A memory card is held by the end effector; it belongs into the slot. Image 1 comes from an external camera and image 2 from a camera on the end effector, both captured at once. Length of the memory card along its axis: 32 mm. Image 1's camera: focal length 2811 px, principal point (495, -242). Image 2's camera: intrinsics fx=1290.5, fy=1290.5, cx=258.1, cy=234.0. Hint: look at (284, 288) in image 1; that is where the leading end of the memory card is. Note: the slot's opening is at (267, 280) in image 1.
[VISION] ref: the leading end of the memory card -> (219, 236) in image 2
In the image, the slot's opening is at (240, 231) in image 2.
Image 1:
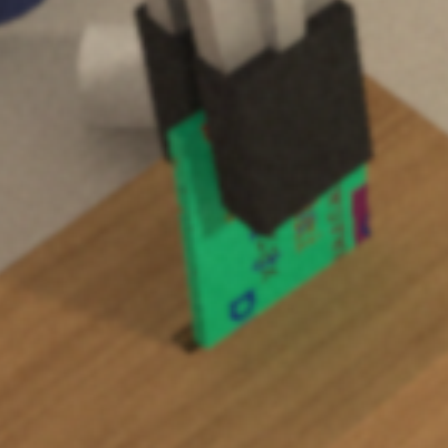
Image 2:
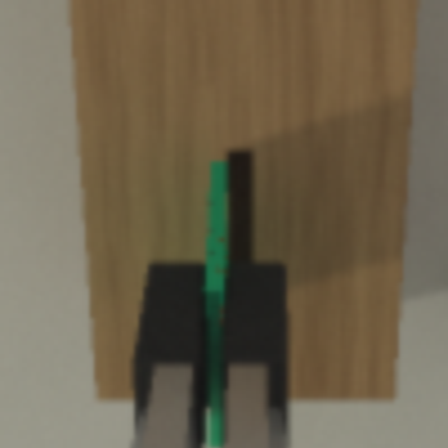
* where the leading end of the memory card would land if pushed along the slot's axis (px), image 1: (285, 293)
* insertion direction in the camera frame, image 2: [0.00, -0.46, 0.89]
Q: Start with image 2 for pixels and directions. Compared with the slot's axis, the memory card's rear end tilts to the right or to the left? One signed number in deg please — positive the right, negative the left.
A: 1
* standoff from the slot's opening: 0.9 mm
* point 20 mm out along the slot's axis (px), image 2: (238, 302)
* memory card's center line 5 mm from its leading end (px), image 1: (281, 257)
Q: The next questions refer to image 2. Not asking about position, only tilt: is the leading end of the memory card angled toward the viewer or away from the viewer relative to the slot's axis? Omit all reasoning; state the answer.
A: toward
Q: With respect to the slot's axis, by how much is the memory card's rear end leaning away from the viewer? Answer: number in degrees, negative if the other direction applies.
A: 4
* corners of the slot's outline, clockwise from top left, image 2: (226, 149), (252, 149), (252, 308), (228, 308)
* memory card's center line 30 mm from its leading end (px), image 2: (215, 362)
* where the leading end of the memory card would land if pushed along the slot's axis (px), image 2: (219, 232)
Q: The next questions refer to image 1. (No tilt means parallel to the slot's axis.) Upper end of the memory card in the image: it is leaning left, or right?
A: right
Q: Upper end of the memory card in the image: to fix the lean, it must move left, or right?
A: left
